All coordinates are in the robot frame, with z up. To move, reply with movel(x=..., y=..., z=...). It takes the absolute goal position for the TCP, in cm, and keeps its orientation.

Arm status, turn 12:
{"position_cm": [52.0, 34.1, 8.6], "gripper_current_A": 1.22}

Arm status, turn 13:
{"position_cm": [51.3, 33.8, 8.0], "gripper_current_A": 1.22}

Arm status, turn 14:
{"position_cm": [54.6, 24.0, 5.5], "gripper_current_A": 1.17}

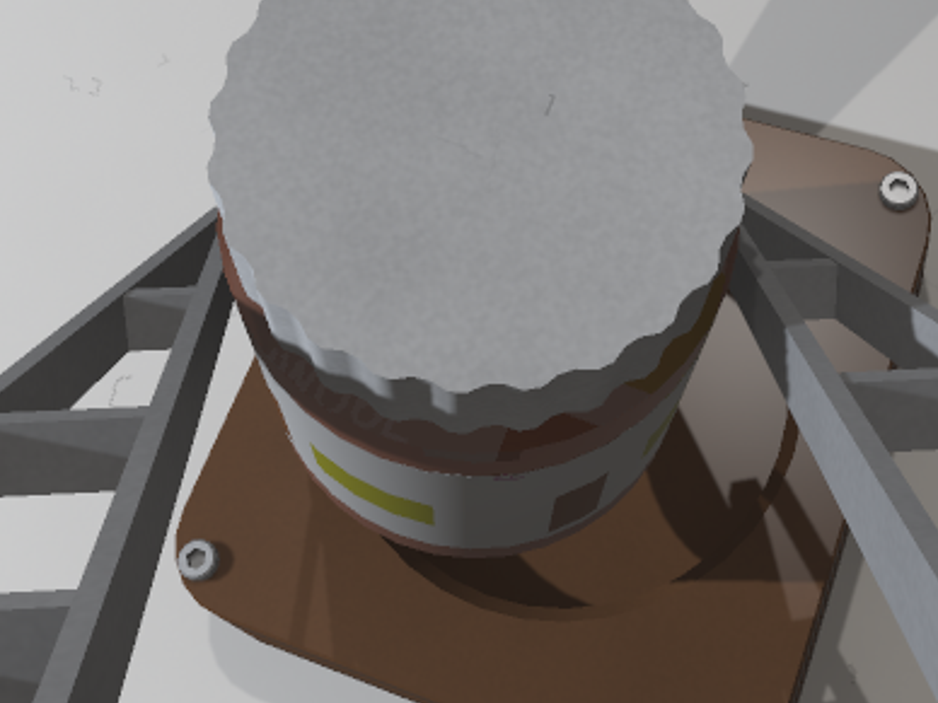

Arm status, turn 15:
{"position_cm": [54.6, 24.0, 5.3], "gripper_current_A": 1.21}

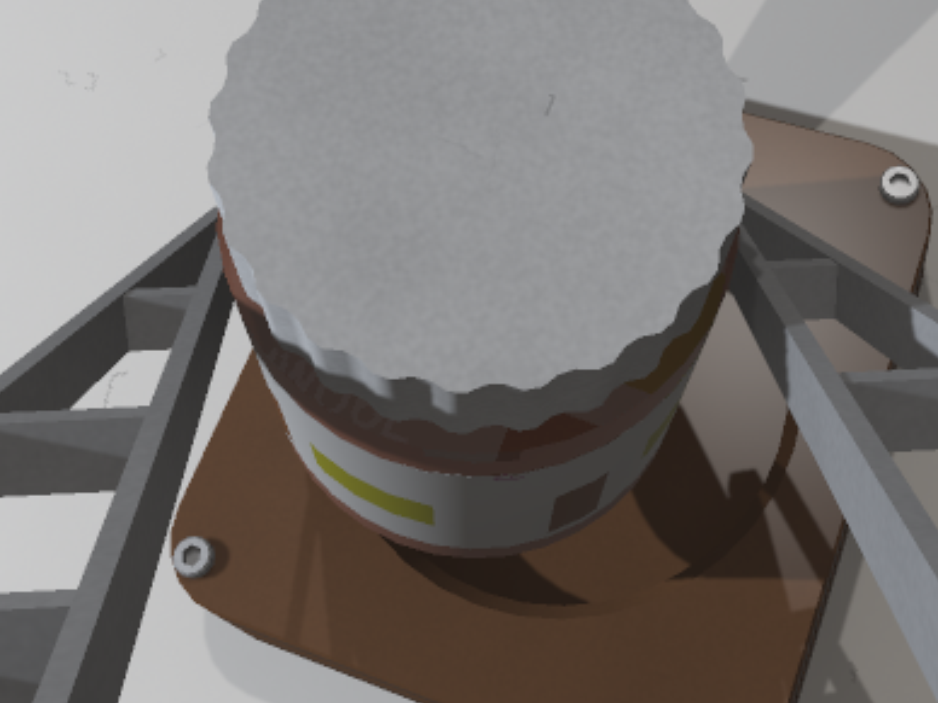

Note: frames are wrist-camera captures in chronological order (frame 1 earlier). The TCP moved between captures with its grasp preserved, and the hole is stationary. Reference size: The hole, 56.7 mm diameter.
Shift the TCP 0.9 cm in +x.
movel(x=55.5, y=24.0, z=5.3)
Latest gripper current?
1.21 A
